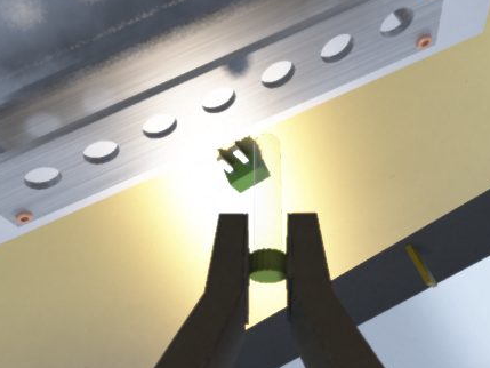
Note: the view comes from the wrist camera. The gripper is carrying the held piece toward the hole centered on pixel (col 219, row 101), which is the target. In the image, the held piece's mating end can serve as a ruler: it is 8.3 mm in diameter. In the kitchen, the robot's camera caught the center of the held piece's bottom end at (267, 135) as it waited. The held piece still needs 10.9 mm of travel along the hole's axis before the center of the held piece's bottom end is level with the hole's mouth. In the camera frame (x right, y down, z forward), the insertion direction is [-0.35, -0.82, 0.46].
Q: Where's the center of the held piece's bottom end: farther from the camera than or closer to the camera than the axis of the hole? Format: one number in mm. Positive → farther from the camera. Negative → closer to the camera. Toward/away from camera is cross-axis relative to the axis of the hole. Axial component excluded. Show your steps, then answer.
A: Tip at (267, 135), hole at (219, 101)
Gap along the axis ≈ 10.9 mm
Pushed straight in, it lands at (254, 109)
Its miss has a component of 23.2 px farther from the camera
Scale that way ≈ 1.97 px/mm
Offset = 23.2 / 1.97 = 11.8 mm
Answer: 11.8
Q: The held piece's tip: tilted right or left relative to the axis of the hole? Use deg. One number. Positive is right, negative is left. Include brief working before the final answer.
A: Tip at (267, 135)
30 mm back along its center line: (267, 221)
If it were straight, that would be at (305, 214)
The difference has a component of 37.4 px left
At about 3.49 px/mm, that's 37.4 / 3.49 = 10.7 mm
Its rear end leans asin(10.7 / 30) = 21° that way, so its tip points right
Answer: 21
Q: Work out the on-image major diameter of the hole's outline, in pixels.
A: 36 px
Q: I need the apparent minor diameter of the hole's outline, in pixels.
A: 23 px
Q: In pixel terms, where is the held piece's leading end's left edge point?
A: (261, 136)
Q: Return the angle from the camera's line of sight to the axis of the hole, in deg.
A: 51°
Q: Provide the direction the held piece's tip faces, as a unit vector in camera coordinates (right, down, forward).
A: [0.02, -0.89, 0.46]
